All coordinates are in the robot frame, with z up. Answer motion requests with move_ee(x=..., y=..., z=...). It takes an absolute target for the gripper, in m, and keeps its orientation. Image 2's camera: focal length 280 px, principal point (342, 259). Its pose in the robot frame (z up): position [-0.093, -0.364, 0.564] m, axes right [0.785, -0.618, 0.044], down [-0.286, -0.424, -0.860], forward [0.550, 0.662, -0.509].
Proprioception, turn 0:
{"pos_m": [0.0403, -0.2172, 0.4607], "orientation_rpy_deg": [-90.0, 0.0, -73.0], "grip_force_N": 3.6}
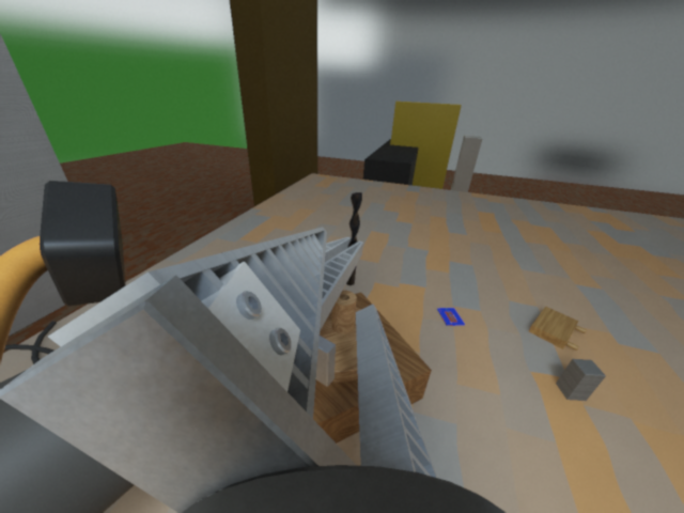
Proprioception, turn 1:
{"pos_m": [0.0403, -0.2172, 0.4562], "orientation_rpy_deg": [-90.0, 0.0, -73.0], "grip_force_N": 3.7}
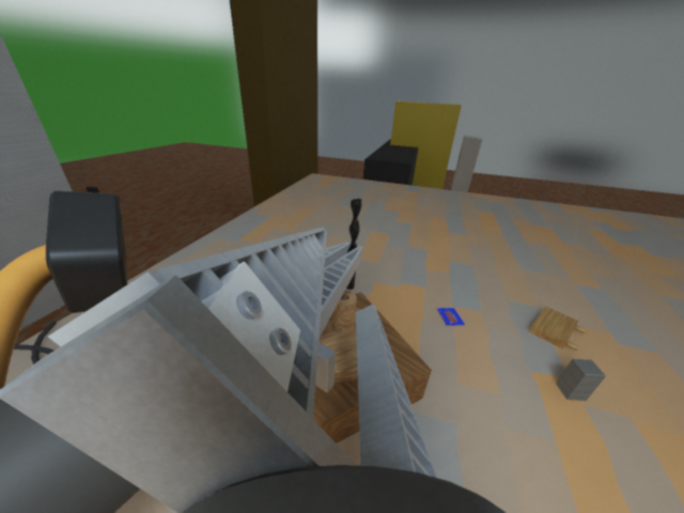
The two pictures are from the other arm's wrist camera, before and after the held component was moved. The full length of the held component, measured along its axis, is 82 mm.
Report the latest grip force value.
3.7 N

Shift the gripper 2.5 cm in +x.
move_ee(x=0.0653, y=-0.2172, z=0.4562)

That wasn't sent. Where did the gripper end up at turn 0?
[0.0403, -0.2172, 0.4607]
